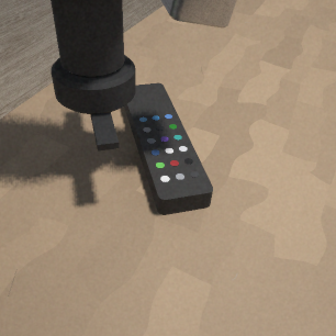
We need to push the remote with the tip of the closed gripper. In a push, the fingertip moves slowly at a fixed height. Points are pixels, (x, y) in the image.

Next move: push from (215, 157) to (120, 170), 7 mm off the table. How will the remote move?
It slides, and turns clockwise by about 40° (seen from above).

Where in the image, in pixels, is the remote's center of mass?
(160, 138)
